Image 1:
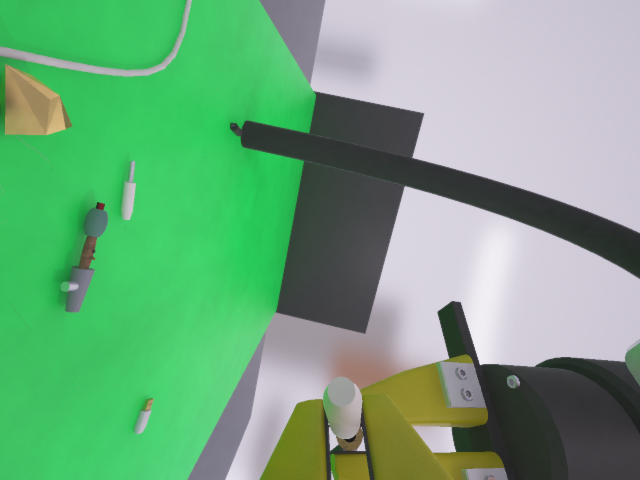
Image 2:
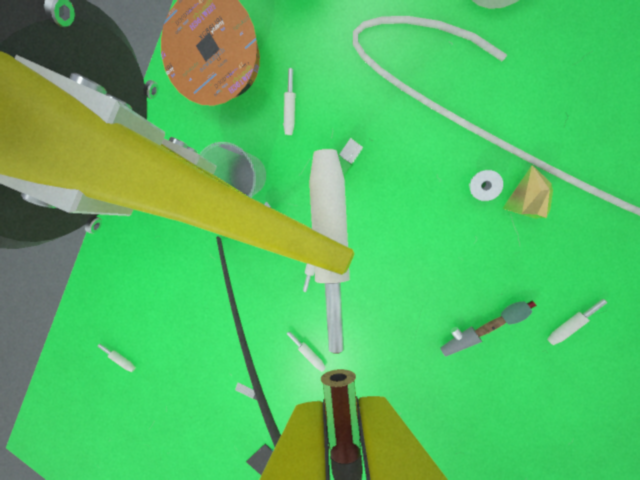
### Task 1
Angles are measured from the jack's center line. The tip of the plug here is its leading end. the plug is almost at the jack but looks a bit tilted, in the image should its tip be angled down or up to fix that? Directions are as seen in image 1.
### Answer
its tip should be angled up.
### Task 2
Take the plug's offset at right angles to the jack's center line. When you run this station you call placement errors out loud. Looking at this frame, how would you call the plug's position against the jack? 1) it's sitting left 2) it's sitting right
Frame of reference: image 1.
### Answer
1
